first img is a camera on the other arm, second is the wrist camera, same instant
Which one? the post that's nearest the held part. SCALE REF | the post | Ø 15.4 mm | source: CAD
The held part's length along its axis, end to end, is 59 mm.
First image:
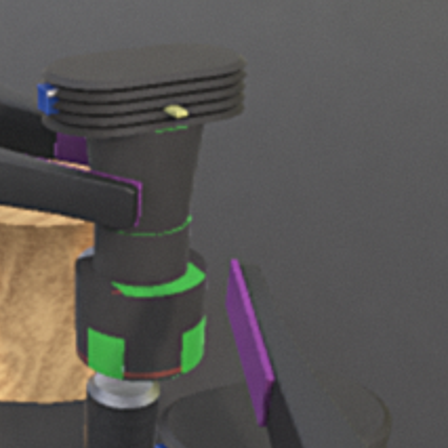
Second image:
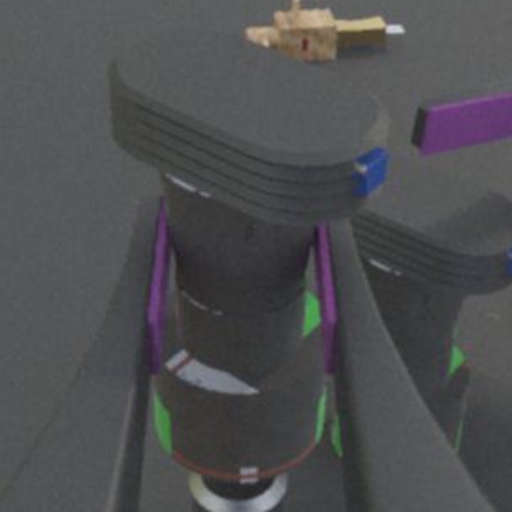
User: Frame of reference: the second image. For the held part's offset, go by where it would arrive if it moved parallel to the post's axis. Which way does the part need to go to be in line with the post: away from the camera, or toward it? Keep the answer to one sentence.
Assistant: It needs to go toward the camera.

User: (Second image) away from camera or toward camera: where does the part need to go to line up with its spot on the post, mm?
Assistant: toward camera, 2.9 mm

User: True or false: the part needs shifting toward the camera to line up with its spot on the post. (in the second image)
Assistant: True

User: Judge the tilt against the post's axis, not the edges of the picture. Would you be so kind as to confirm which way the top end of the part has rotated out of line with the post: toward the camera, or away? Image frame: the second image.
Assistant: Toward

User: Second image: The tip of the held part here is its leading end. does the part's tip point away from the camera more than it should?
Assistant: yes

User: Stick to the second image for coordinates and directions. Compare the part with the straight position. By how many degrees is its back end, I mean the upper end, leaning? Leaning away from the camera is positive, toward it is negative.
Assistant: -2°
